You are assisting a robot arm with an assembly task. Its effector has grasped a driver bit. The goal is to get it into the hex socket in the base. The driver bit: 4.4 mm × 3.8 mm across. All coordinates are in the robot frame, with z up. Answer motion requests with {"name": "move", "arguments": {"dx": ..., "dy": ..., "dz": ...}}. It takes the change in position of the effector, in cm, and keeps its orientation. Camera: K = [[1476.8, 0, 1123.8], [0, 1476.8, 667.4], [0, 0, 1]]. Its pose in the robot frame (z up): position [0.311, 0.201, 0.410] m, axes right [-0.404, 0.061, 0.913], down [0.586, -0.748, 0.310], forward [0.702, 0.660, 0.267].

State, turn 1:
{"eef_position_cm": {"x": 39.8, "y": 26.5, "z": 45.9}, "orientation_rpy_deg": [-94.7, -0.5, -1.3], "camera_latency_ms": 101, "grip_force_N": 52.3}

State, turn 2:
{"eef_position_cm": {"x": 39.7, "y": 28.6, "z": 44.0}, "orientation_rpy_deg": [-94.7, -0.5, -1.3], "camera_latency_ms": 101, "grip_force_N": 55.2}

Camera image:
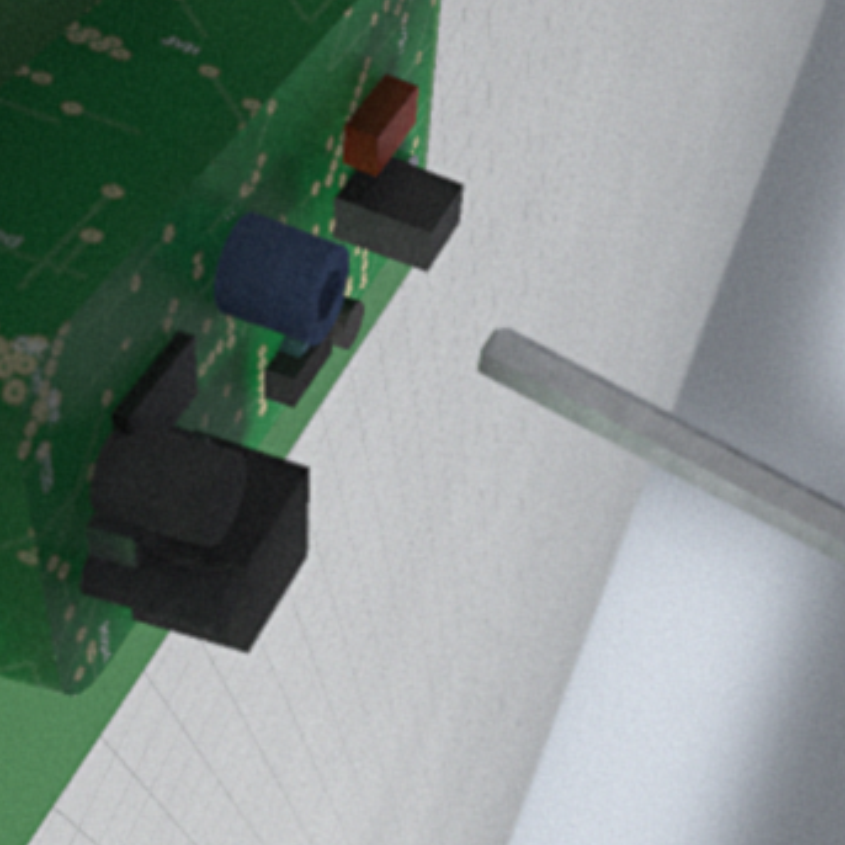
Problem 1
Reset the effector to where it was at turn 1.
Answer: {"name": "move", "arguments": {"dx": 0.1, "dy": -2.1, "dz": 1.9}}
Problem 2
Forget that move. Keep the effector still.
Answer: {"name": "move", "arguments": {"dx": 0.0, "dy": 0.0, "dz": 0.0}}
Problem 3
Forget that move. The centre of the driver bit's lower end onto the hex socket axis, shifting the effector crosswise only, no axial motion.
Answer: {"name": "move", "arguments": {"dx": 0.0, "dy": -0.1, "dz": 0.0}}
